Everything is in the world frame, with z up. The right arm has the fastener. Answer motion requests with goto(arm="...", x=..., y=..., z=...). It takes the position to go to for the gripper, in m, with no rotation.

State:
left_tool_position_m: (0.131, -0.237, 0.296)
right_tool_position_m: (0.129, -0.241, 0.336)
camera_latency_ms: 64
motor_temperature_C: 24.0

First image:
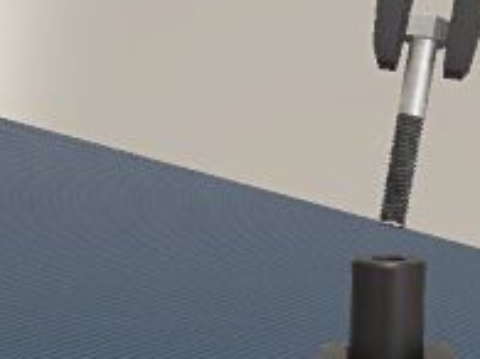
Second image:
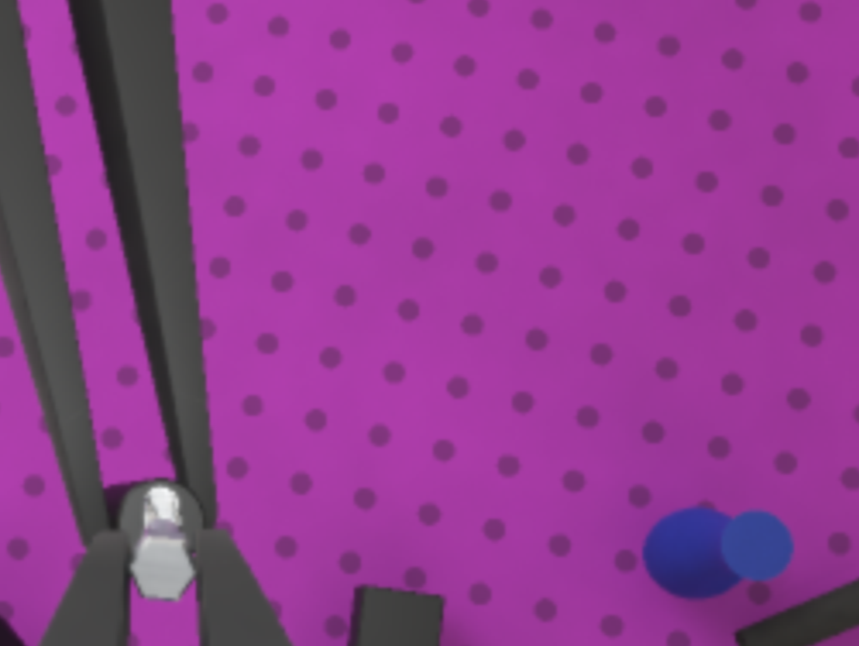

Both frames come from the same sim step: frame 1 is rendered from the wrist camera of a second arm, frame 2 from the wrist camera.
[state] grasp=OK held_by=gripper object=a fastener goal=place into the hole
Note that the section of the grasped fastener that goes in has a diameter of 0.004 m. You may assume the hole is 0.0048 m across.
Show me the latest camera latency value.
64 ms
